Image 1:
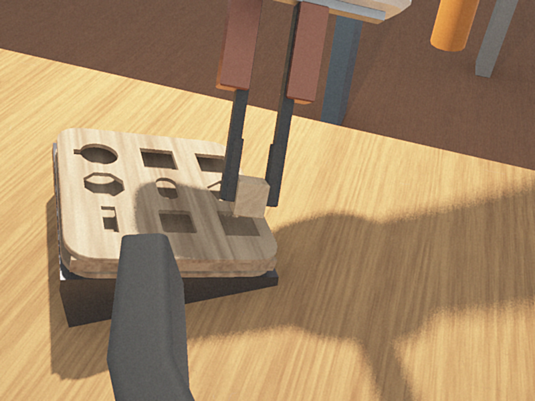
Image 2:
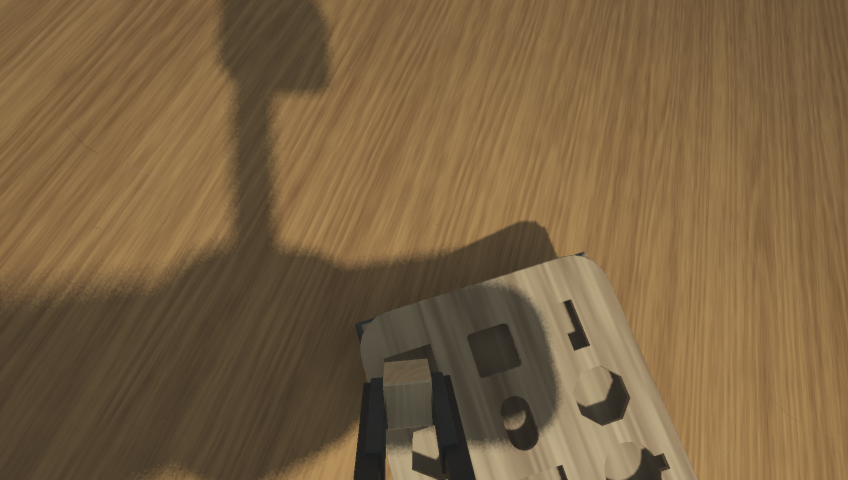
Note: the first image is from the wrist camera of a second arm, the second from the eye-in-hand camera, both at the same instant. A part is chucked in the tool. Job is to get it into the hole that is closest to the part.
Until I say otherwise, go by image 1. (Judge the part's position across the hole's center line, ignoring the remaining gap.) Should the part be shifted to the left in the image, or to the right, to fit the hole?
It should be shifted to the left.

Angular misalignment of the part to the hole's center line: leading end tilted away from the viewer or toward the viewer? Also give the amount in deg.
toward, 19°

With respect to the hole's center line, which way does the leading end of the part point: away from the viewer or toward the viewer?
toward

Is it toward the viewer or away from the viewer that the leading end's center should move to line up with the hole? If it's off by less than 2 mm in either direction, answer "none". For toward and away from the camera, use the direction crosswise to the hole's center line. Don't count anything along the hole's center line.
none

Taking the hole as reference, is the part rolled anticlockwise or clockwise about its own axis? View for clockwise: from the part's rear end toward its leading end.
clockwise

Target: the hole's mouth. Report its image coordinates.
(238, 223)

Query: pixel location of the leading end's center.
(246, 212)

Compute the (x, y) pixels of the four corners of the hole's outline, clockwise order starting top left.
(216, 210), (249, 212), (260, 236), (225, 235)

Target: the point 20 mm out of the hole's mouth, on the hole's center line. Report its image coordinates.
(247, 197)

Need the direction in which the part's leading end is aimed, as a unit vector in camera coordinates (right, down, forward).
[-0.19, 0.95, 0.25]

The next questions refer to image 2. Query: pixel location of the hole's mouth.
(413, 376)

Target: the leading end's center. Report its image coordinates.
(407, 380)

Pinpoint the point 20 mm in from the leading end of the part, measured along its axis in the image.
(408, 404)

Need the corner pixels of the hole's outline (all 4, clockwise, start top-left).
(382, 359), (430, 343), (445, 394), (396, 410)

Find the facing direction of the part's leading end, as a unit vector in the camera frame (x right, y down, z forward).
[-0.07, -0.10, 0.99]

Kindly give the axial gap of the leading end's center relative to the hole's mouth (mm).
8.5 mm

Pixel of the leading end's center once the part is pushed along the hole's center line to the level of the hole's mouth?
(408, 378)

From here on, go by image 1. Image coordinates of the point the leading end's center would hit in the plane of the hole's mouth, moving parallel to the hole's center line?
(242, 223)

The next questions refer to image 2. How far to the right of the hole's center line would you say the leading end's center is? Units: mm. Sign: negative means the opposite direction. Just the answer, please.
-2.5

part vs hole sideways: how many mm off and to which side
2.5 mm, left

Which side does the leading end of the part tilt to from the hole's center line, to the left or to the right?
left

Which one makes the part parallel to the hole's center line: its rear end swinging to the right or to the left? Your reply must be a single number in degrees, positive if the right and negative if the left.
-5
